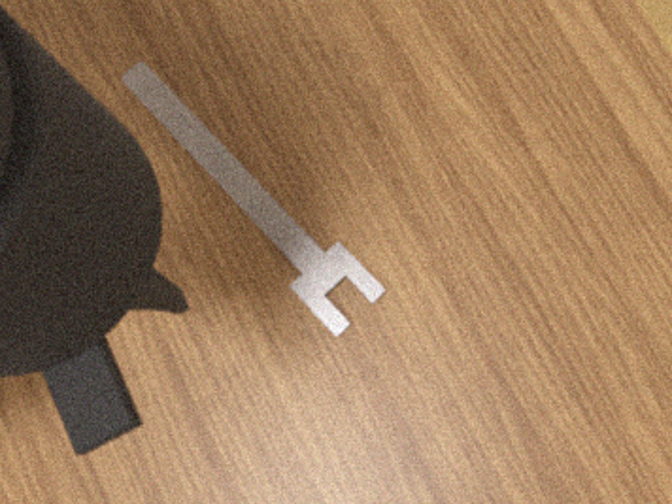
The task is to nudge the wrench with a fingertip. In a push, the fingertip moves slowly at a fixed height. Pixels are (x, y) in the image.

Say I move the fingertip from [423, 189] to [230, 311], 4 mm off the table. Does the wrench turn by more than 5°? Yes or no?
Yes

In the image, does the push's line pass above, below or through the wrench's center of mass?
Below it

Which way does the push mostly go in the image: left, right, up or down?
left
